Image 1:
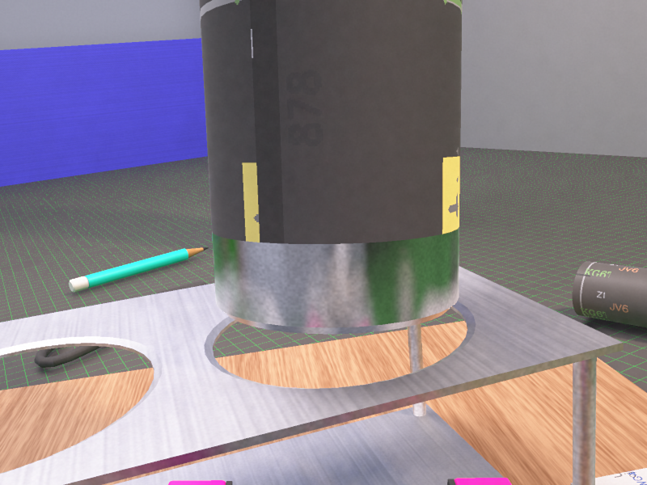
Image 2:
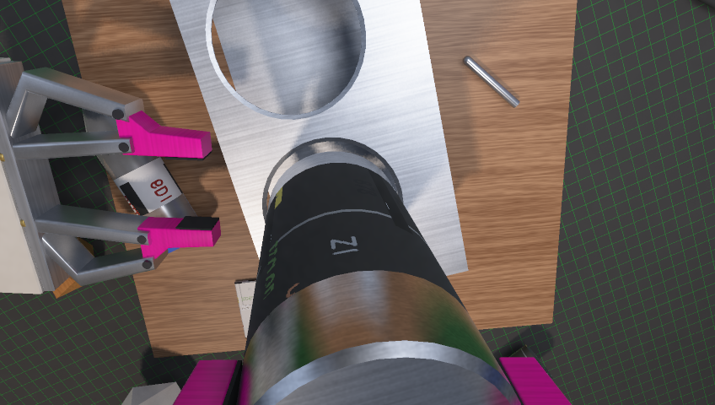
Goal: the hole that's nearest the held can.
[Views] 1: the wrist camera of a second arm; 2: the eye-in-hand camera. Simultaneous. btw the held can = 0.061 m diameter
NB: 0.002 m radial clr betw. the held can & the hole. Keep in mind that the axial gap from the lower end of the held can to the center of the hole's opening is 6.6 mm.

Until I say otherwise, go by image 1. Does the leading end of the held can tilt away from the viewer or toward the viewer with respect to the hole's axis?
toward

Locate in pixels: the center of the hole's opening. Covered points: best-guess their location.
[338, 326]

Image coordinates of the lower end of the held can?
[336, 301]

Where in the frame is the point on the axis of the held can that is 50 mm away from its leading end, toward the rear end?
[332, 101]

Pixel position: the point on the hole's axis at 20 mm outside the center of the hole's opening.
[331, 251]

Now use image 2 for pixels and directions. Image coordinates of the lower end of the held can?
[333, 212]

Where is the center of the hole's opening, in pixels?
[333, 207]

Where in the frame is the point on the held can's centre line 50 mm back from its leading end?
[343, 265]

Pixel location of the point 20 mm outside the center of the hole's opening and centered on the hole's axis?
[332, 221]

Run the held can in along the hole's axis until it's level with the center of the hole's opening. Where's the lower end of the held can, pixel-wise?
[333, 208]

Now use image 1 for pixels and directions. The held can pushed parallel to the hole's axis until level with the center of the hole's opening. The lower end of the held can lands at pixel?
[339, 325]

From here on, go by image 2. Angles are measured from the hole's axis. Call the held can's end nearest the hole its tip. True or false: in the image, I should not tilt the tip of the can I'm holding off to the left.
True
